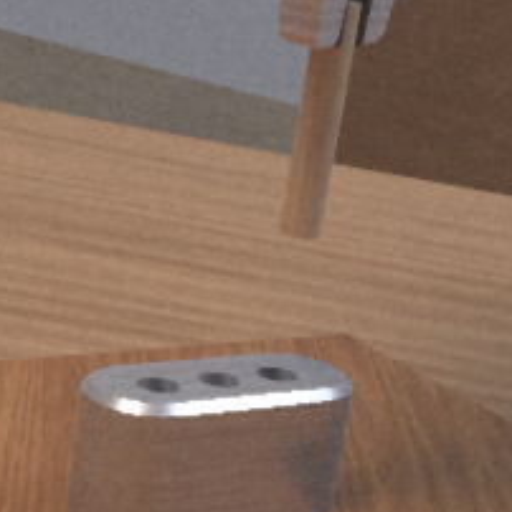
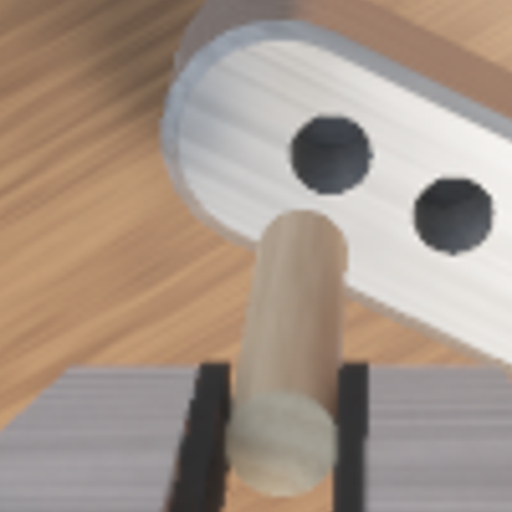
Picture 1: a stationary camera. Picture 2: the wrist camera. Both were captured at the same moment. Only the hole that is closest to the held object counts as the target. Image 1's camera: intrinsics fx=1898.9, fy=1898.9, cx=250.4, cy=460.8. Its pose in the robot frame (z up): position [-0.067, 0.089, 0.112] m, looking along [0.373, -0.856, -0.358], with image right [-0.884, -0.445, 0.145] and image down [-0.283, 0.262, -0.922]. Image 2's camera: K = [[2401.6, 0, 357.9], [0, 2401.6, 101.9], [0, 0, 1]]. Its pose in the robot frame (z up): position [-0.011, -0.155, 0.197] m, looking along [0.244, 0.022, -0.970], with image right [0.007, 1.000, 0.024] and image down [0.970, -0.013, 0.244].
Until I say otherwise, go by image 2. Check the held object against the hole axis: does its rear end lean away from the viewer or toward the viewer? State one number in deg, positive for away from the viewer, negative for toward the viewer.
0
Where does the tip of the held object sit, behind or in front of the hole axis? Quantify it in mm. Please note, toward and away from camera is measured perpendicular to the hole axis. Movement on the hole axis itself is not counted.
behind, 1 mm
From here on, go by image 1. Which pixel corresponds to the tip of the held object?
[299, 233]
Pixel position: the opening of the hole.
[277, 374]
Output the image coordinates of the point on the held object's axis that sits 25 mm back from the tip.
[329, 58]
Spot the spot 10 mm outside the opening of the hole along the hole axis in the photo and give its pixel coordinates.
[287, 309]
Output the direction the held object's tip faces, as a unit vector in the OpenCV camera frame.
[-0.16, 0.93, 0.33]
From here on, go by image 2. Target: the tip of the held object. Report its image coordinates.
[302, 252]
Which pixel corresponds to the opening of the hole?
[330, 154]
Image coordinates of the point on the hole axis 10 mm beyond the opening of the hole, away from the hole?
[332, 192]
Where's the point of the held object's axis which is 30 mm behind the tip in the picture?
[283, 422]
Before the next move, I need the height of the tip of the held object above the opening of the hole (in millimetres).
21 mm
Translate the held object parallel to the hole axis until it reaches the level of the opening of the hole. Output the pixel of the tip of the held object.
[302, 168]
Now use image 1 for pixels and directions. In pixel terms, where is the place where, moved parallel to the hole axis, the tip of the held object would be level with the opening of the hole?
[277, 369]
